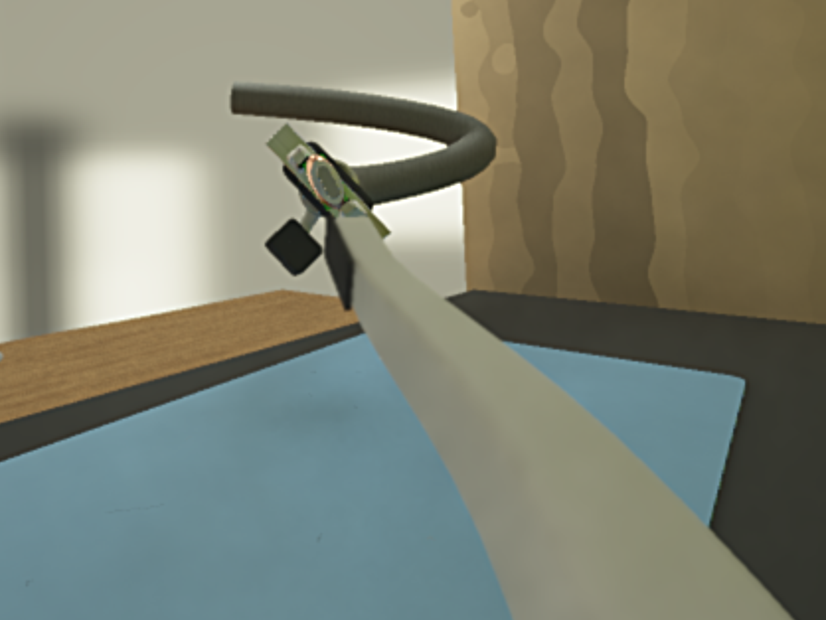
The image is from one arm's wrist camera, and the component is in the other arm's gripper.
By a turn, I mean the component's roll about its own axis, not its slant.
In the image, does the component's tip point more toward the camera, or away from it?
Toward
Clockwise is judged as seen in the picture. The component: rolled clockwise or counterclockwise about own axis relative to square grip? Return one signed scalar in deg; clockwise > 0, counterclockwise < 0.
15
